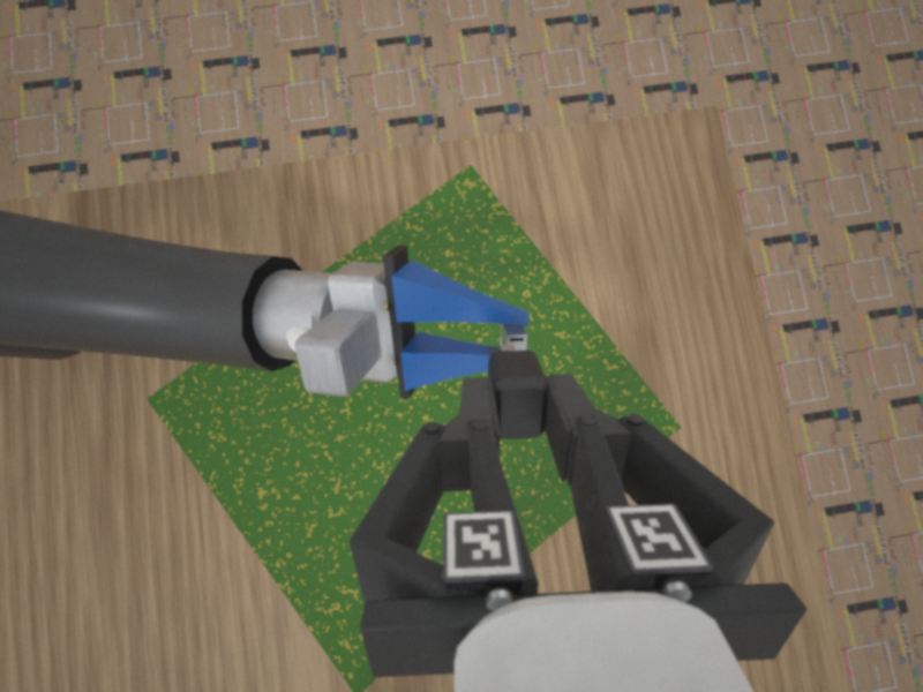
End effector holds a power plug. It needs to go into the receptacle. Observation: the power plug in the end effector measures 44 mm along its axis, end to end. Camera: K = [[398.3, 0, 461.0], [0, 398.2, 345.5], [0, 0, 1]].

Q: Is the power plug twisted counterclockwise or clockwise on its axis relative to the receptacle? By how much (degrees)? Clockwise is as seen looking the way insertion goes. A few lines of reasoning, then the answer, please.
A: Across its tip, its midline runs from (500, 357) to (513, 357)
Matched to the receptacle, that would run from (500, 357) to (513, 357)
So it's rolled about 0°
Final answer: 0 degrees
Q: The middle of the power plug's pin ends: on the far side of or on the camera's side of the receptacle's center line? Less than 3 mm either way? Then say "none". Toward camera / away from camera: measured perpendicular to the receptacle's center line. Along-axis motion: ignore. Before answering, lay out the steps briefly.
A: Tip at (506, 357), receptacle at (516, 350)
Gap along the axis ≈ 10.7 mm
Pushed straight in, it lands at (503, 346)
Its miss has a component of 7.4 px towards the camera
Scale that way ≈ 1.71 px/mm
Offset = 7.4 / 1.71 = 4.3 mm
Final answer: Camera's side
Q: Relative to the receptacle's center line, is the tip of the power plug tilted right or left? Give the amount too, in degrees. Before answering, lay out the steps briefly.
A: Tip at (506, 357)
30 mm back along its center line: (515, 393)
If it were straight, that would be at (517, 394)
The difference has a component of 0.9 px left
At about 2.43 px/mm, that's 0.9 / 2.43 = 0.4 mm
Its rear end leans asin(0.4 / 30) = 1° that way, so its tip points right
Final answer: 1 degree right
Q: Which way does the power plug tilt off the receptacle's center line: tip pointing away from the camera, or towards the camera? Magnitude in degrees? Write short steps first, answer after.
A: If it were straight, the power plug would be seen about 32° from end-on
It's seen about 31° from end-on
Its rear end leans 32 - 31 = 1° towards the camera, so its tip points away from the camera
Final answer: 1 degree away
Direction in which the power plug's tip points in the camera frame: [-0.03, -0.47, 0.88]
